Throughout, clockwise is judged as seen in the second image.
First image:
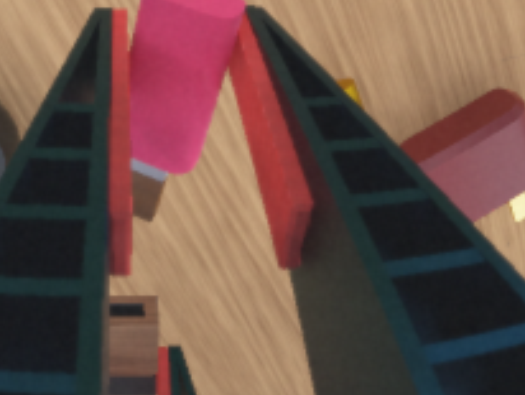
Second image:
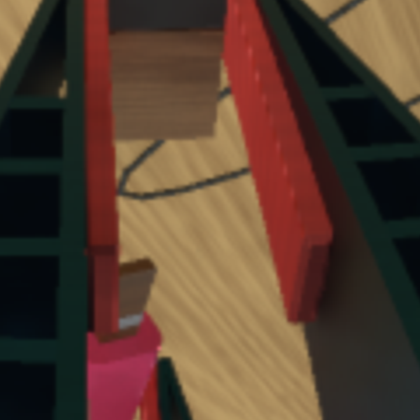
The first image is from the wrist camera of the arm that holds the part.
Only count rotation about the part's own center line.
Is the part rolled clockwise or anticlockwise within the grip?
Anticlockwise
